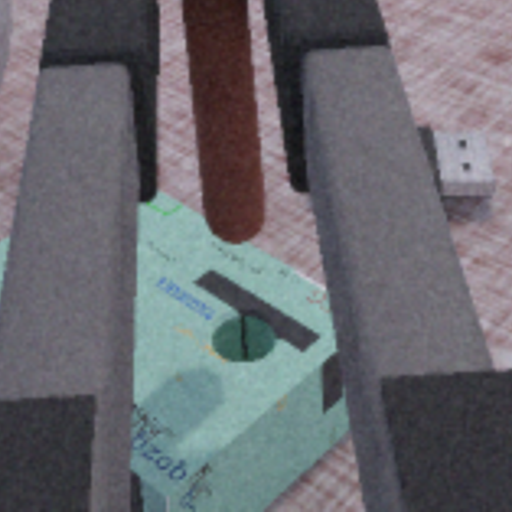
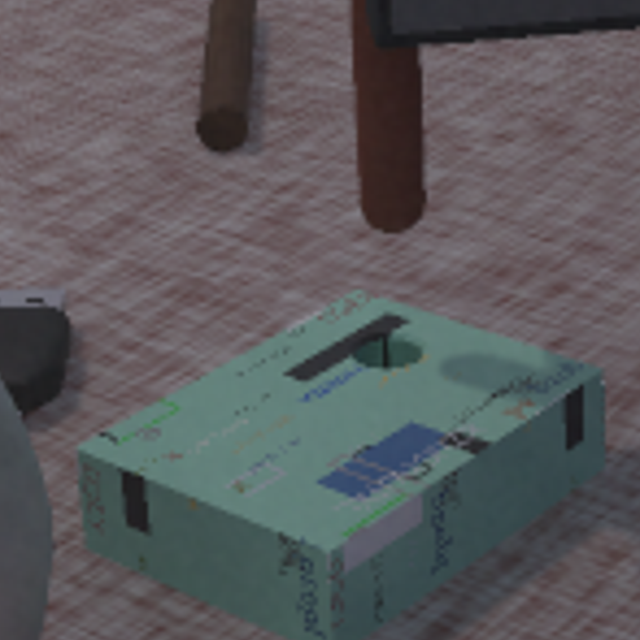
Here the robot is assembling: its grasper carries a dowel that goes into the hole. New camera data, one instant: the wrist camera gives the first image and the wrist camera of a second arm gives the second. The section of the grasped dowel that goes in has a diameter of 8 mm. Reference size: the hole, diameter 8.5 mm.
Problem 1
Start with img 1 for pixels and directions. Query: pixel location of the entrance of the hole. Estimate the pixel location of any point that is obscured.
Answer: x=243, y=335

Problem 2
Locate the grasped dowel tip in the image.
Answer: x=237, y=236

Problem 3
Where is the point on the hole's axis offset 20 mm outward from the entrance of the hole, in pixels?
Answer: x=234, y=204

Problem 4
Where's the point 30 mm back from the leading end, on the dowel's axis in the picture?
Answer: x=216, y=27

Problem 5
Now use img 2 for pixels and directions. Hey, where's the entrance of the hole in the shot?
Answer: x=388, y=350

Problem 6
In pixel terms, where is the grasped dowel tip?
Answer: x=393, y=230

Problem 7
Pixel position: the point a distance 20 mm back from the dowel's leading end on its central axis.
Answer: x=387, y=78

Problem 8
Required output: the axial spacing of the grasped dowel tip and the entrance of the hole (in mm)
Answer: 16.2 mm

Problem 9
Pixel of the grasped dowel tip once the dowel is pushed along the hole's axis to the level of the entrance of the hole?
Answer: x=399, y=348

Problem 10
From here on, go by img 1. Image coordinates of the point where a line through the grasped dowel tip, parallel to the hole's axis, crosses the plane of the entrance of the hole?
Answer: x=244, y=342

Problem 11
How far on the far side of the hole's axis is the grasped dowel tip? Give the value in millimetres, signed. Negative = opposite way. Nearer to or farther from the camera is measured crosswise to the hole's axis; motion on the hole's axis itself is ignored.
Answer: -1.3

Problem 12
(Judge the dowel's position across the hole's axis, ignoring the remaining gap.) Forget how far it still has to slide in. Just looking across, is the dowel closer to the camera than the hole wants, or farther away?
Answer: closer
